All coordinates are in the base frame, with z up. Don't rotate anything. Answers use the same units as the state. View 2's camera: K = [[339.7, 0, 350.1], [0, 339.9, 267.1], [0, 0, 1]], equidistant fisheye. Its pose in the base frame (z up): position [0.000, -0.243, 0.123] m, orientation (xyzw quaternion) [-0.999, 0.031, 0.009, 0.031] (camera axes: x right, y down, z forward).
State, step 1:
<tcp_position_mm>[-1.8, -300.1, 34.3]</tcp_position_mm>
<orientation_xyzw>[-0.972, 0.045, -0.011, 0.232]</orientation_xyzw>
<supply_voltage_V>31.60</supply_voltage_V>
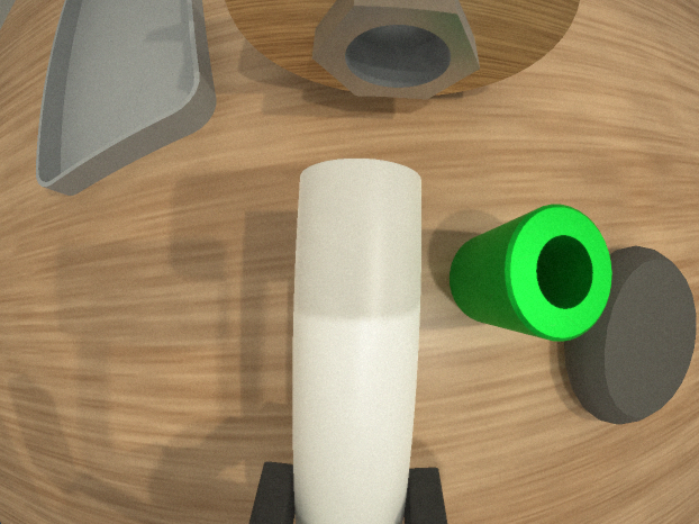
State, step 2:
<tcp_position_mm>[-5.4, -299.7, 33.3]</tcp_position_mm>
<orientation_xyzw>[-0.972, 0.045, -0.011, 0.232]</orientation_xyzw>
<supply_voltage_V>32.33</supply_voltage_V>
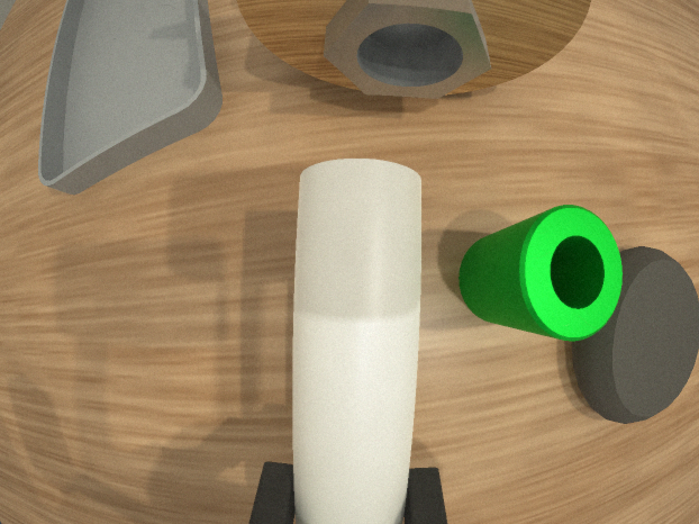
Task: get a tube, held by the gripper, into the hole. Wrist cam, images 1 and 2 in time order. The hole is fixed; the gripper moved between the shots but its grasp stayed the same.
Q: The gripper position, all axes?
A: [-5.4, -299.7, 33.3]

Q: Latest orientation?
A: [-0.972, 0.045, -0.011, 0.232]

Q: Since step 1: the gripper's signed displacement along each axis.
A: [-3.6, 0.4, -1.0]
